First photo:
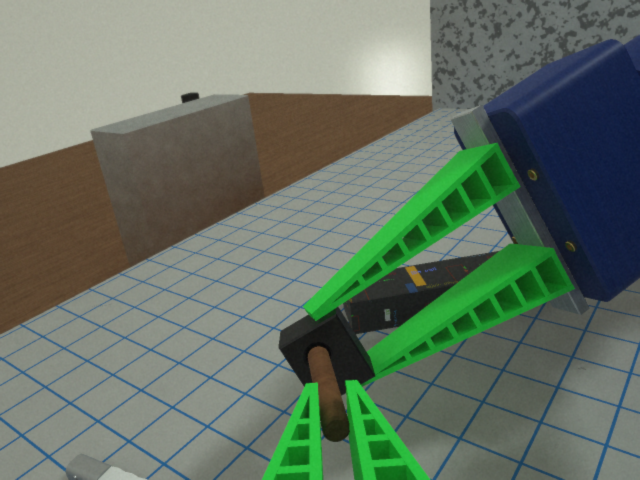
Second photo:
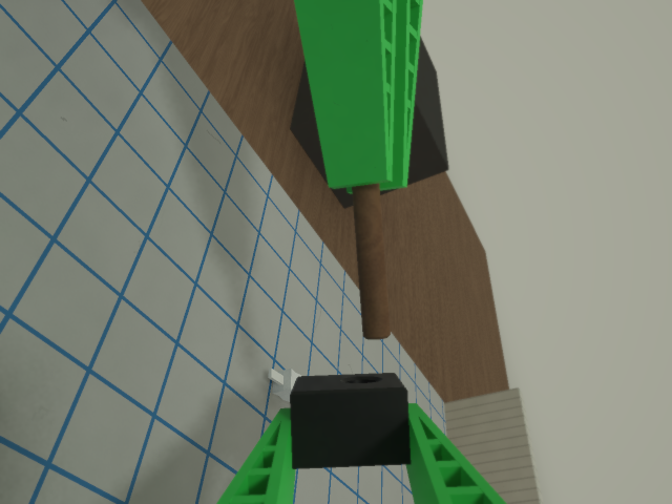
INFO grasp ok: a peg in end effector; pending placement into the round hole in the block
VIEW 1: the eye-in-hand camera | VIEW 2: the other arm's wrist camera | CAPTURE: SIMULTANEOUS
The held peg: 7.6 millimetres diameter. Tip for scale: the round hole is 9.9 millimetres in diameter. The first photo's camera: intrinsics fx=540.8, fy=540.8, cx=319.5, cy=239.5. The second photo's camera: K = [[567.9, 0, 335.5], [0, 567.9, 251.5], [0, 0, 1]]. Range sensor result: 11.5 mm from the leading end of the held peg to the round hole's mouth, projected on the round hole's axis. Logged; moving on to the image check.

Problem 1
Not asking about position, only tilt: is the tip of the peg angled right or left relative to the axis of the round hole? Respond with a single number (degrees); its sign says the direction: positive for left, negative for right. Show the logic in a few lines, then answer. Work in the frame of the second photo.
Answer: Tip at (376, 337)
30 mm back along its center line: (368, 228)
If it were straight, that would be at (372, 228)
The difference has a component of 3.6 px left
At about 3.65 px/mm, that's 3.6 / 3.65 = 1.0 mm
Its back end leans asin(1.0 / 30) = 2° that way, so its tip points right
So: -2

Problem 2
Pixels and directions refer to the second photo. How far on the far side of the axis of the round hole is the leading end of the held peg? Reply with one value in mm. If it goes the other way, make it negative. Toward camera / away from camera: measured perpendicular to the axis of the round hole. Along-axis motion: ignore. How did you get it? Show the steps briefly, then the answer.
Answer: The second photo: tip at (376, 337), round hole at (361, 379)
The first photo: tip at (318, 355), round hole at (318, 356)
Let g be the gap along the axis, d the offset away from the second photo's camera, and s the offset to the right in the second photo
s ≈ 4.6 mm
In the second photo it looks 11.0 mm out along the axis: 0.99 g + 0.16 d = 11.0
In the first photo it looks 0.0 mm across the axis (right is positive): -0.91 d - 0.42 s = 0.0
Solving: g = 11.5 mm, d = -2.1 mm
So: -2.1

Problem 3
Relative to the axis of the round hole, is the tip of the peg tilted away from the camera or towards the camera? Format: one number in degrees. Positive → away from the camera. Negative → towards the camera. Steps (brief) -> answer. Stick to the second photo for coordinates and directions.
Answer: If it were straight, the peg would be seen about 85° from end-on
It's seen about 81° from end-on
Its back end leans 85 - 81 = 4° towards the camera, so its tip points away from the camera
So: 4
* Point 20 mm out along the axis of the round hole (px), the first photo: (319, 379)
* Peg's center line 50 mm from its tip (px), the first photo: (336, 429)
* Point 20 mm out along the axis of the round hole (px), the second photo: (358, 306)
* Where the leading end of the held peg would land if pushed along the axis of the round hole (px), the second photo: (378, 380)
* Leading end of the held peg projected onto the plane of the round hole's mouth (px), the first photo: (317, 343)

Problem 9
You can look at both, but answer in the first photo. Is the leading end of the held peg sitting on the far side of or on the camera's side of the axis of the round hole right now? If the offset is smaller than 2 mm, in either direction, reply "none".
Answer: Camera's side

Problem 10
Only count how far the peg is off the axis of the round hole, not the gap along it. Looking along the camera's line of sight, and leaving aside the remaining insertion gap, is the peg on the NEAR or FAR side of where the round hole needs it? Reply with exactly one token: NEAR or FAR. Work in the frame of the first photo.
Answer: NEAR
